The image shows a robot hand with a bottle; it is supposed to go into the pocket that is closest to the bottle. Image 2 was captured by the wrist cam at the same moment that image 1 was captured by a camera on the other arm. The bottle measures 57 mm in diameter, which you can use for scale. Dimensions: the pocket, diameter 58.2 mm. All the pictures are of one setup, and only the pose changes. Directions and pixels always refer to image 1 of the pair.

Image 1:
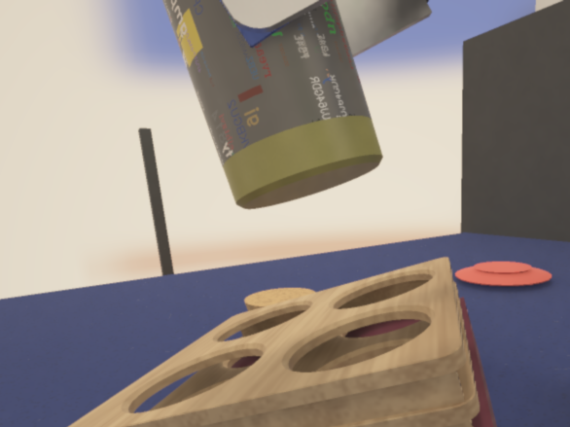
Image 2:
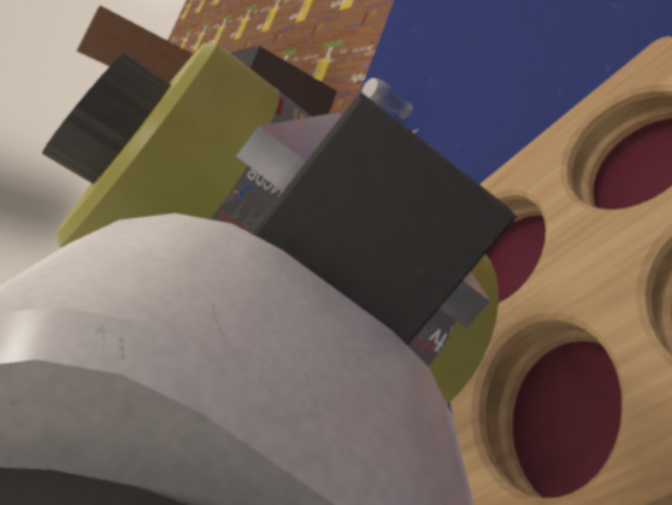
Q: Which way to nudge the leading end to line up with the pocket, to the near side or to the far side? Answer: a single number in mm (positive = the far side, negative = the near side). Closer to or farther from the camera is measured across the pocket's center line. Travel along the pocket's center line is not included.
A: -3.3

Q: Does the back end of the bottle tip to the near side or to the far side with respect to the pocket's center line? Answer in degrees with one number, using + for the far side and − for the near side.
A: +3

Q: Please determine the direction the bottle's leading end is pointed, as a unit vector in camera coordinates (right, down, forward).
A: [0.31, 0.94, 0.14]

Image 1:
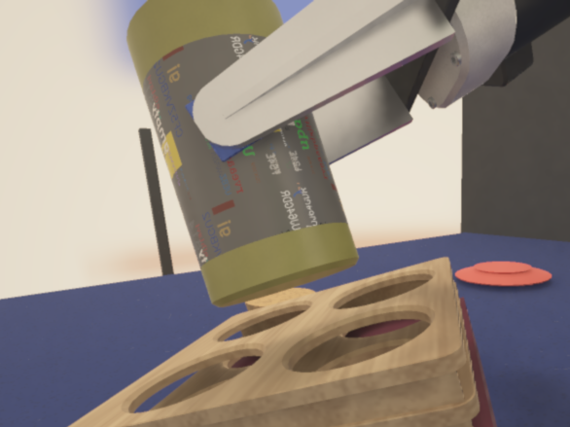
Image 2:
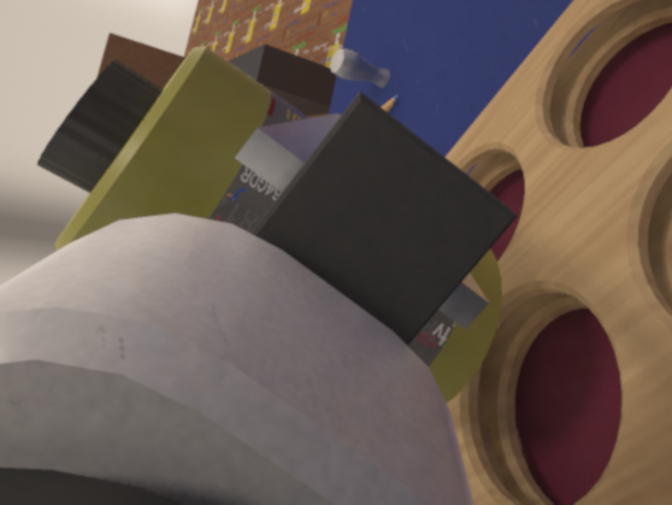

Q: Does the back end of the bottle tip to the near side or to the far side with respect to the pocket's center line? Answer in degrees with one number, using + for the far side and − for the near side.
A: +10

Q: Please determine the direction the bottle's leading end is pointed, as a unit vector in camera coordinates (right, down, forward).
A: [0.31, 0.95, 0.01]

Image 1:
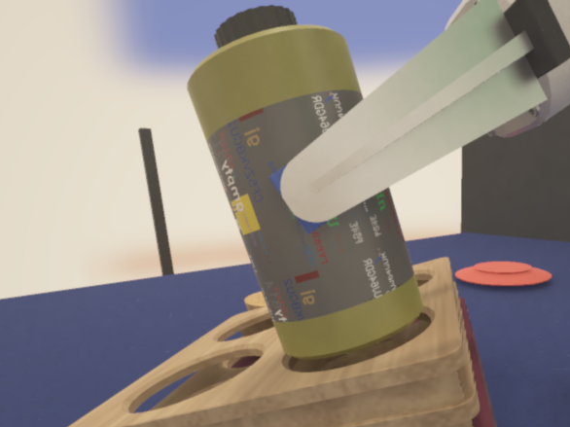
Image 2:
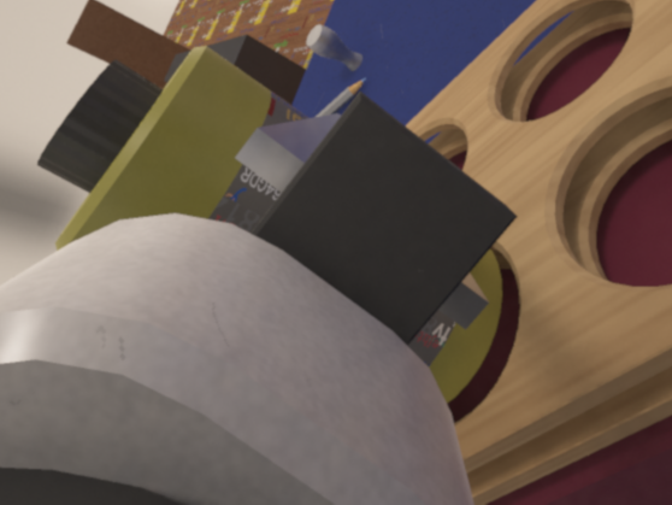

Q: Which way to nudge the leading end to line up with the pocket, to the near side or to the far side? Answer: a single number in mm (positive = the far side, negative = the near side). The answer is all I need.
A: -0.3

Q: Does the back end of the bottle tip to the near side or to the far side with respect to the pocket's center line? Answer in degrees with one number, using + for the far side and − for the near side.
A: 0

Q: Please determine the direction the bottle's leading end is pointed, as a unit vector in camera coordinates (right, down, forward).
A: [0.30, 0.93, 0.19]
